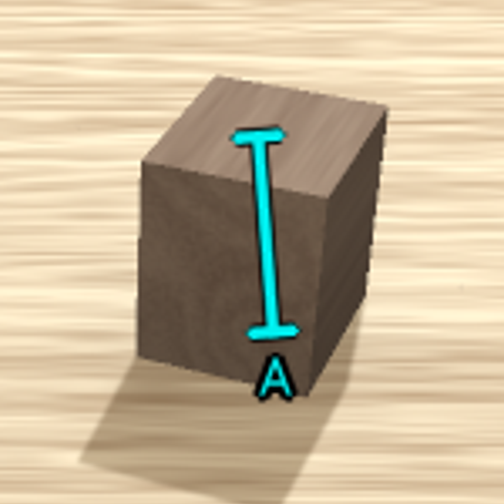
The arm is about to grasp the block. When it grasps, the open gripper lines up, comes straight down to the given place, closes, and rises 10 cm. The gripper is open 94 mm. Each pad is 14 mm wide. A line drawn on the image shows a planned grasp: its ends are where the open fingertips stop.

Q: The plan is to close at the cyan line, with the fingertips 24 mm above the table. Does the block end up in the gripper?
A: Yes.
